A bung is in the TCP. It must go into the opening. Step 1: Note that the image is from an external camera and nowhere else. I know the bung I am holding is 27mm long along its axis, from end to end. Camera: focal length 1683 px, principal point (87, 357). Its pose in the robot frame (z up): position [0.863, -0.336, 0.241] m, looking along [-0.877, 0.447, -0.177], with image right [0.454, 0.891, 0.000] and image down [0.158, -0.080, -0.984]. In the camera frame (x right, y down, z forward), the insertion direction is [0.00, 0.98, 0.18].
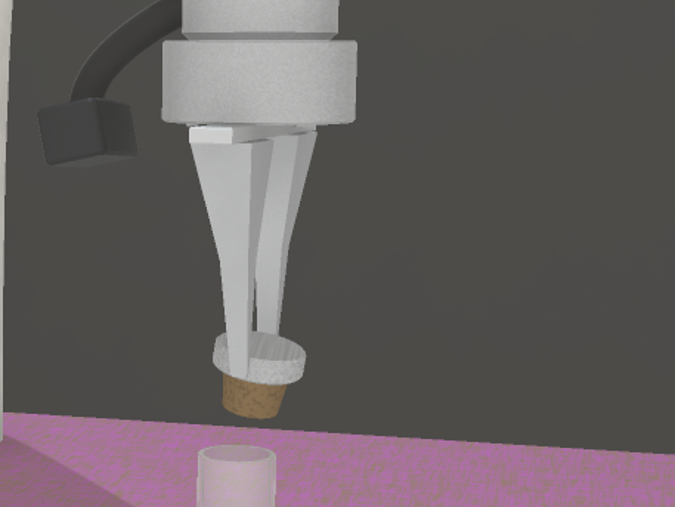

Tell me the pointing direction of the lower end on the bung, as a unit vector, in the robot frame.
[-0.21, -0.05, -0.98]
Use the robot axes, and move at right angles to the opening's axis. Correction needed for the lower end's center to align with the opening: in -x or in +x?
+x
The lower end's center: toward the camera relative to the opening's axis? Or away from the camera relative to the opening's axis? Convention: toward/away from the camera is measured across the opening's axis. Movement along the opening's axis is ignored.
away
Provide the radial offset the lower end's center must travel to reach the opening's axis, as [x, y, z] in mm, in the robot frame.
[13.8, -14.6, 0.0]
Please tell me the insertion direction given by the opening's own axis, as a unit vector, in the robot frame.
[0.00, 0.00, -1.00]
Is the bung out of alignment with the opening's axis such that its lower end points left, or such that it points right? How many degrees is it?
left, 8.6°
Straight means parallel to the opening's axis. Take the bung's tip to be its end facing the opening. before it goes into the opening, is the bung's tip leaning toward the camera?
no
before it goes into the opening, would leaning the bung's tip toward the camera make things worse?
no
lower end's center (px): (249, 407)
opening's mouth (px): (236, 453)
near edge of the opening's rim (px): (236, 461)
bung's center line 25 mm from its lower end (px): (260, 350)
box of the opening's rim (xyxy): [202, 445, 270, 461]
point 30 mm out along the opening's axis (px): (238, 379)
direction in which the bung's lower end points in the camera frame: [-0.14, 0.93, 0.33]
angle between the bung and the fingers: 12.2°
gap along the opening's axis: 15 mm
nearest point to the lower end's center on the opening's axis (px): (237, 417)
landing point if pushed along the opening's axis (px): (249, 442)
